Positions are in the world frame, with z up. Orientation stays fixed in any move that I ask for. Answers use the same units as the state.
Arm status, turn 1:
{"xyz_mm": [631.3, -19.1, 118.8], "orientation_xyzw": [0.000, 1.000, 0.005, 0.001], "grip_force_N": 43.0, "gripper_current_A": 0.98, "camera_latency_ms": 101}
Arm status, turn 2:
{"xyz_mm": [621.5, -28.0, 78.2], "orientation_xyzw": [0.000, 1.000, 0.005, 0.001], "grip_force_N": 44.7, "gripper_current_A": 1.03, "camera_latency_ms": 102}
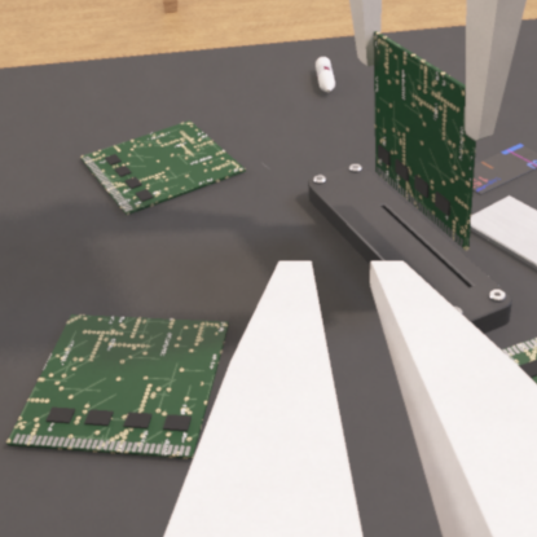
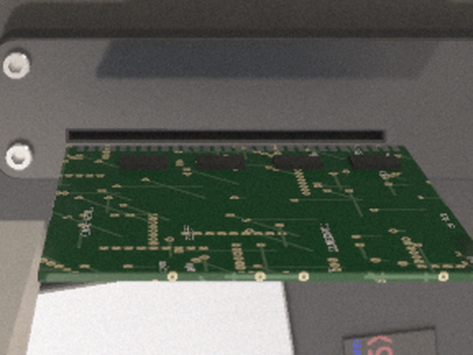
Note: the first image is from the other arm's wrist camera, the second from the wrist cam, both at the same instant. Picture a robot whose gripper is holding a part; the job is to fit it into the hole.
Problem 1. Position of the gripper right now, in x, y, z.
[621.5, -28.0, 78.2]

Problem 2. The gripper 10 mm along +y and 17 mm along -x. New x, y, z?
[604.5, -18.0, 78.2]
